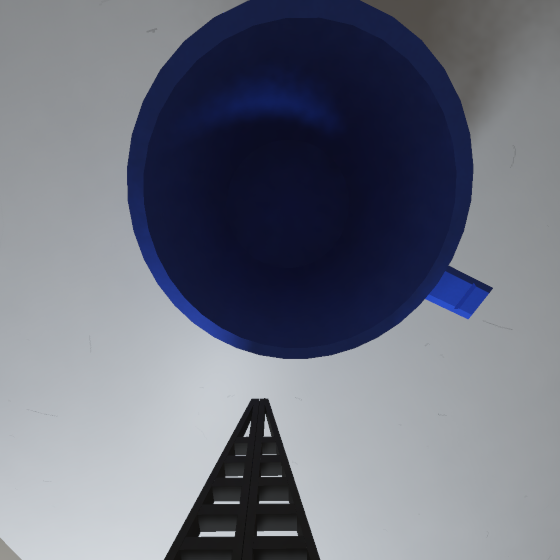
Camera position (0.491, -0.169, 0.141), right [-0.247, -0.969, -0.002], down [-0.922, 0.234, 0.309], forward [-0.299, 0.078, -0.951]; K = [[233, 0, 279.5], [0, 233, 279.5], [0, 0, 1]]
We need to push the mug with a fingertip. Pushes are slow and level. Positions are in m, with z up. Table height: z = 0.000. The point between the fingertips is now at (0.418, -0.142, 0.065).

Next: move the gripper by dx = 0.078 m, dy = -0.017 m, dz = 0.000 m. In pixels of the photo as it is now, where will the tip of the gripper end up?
(245, 194)

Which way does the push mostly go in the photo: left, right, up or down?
up

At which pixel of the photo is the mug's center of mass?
(303, 216)

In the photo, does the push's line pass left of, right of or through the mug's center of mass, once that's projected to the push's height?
Left of it

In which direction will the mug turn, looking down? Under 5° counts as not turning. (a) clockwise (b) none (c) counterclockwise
a
